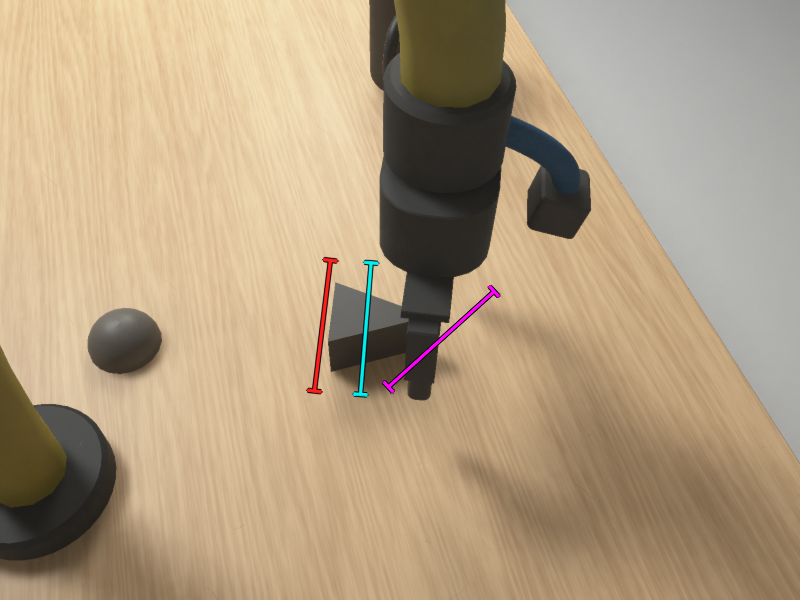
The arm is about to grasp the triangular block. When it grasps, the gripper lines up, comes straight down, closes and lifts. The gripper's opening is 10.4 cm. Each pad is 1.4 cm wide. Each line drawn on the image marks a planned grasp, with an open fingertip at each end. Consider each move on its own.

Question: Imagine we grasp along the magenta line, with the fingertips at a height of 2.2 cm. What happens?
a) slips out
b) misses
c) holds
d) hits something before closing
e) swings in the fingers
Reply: b

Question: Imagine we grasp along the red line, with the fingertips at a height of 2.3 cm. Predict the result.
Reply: A finger catches its edge, and pushes it aside.

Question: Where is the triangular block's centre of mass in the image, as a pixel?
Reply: [364, 328]
